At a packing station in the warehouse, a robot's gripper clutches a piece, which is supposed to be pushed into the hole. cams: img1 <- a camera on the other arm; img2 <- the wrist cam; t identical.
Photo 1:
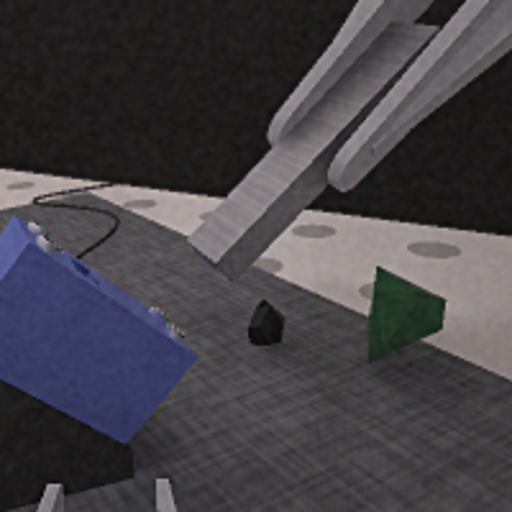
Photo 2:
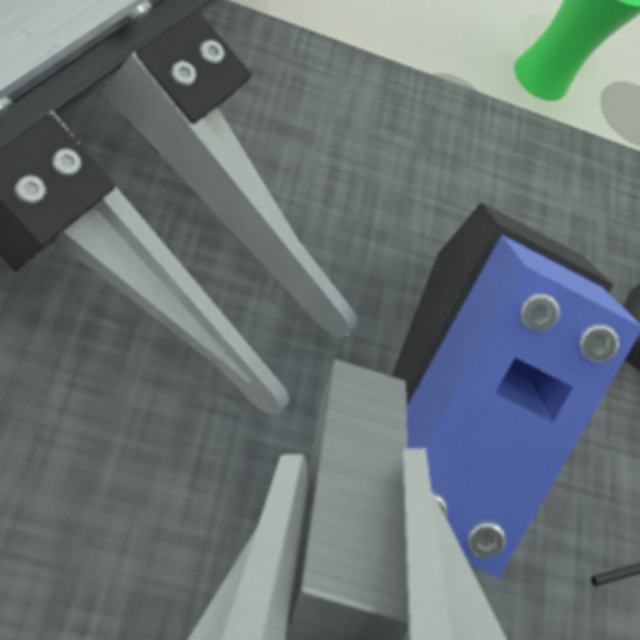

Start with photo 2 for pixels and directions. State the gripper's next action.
Swing the piece's rear end 3 degrees to the right and 5 degrees toward the viewer, pivoting on its leading end. Roll it 10 degrees clockwise, as seen from its rear end. Shift the piece 25.3 mm to the right and 14.0 mm away from the viewer. Then push it straight in.

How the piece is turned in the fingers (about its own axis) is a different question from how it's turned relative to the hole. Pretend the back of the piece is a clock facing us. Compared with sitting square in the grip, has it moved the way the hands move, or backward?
It has moved the way the hands move, 21°.

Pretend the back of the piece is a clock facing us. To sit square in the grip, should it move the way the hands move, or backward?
It should move backward, 21°.
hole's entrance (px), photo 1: (84, 270)
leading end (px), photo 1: (208, 262)
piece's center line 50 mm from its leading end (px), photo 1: (405, 54)
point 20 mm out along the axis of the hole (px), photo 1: (139, 199)
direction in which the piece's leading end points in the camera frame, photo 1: [-0.68, 0.72, 0.10]
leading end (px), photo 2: (363, 389)
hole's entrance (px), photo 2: (534, 390)
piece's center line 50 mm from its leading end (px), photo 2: (347, 608)
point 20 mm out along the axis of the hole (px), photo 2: (557, 435)
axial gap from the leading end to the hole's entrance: 18.6 mm
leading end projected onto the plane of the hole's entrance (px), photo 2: (362, 351)
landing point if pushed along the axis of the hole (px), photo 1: (146, 339)

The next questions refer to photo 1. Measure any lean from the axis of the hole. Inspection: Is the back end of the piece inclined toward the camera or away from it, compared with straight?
The back end is inclined 4° away from the camera.

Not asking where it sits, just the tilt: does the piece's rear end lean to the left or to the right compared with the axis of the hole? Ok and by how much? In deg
right, 5 degrees

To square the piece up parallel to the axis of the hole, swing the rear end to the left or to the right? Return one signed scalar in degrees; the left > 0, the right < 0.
5
